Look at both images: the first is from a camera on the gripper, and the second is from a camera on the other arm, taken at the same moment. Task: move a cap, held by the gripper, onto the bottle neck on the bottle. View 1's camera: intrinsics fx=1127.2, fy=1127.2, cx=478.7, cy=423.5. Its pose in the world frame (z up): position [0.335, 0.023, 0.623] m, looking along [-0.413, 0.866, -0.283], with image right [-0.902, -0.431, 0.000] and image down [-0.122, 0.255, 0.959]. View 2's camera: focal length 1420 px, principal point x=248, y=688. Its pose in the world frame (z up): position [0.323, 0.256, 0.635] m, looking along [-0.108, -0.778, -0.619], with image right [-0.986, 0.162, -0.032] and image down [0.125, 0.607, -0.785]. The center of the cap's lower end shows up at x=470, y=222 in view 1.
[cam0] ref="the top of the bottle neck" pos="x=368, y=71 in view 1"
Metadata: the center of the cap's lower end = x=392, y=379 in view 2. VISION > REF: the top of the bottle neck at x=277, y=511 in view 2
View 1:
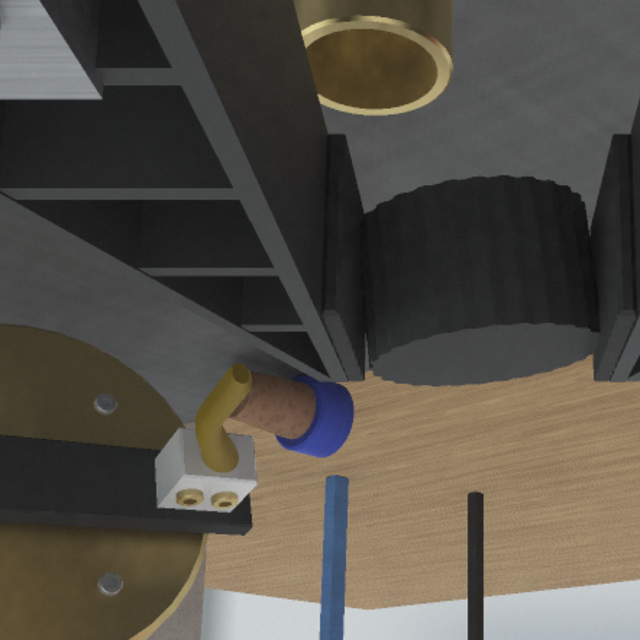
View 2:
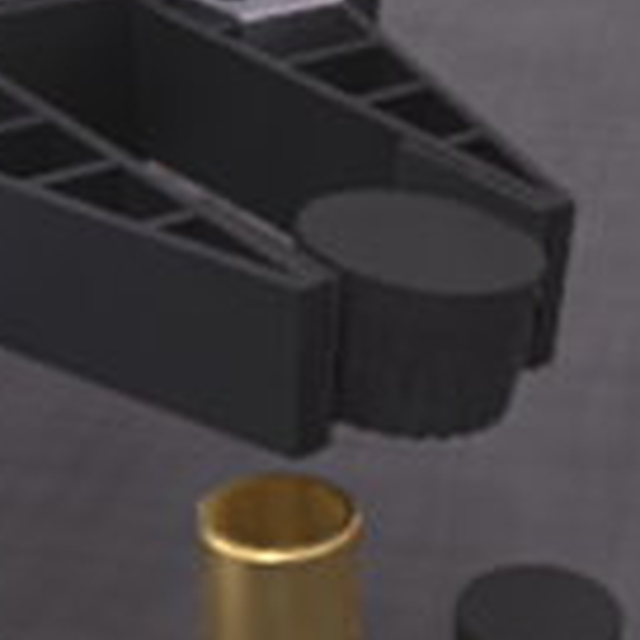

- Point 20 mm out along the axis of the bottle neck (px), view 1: x=363, y=242
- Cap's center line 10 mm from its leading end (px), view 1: x=481, y=311
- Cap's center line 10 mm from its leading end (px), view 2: x=411, y=288
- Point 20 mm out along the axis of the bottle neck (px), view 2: x=273, y=341
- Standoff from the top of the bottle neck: 15 mm
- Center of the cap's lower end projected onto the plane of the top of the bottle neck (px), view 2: x=388, y=502
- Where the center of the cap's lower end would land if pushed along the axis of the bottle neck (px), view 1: x=471, y=102
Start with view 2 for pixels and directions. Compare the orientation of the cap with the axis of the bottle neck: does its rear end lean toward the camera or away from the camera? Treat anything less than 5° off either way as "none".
none
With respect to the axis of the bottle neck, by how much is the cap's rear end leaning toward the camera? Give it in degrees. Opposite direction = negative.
0
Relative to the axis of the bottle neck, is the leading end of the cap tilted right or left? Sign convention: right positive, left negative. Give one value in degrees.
-9
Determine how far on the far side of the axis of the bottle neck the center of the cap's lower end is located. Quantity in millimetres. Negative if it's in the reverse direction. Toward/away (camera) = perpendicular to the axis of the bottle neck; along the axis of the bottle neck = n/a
2
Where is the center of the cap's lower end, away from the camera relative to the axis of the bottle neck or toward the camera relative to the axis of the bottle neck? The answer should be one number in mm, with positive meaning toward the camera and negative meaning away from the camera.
-2
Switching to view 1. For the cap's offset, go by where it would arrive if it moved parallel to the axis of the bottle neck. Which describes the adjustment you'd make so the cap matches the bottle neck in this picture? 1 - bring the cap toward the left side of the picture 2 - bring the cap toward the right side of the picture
1
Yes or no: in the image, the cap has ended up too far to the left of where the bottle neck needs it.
No
